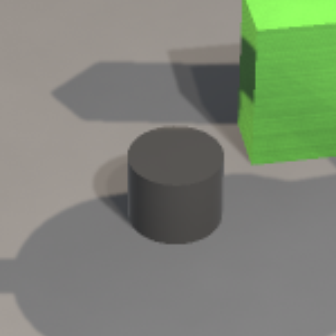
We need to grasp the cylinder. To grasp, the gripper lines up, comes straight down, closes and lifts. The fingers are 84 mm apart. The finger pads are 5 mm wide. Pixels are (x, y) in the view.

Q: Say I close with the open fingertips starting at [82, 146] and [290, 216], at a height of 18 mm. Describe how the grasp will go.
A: It's held firmly, and lifts cleanly.
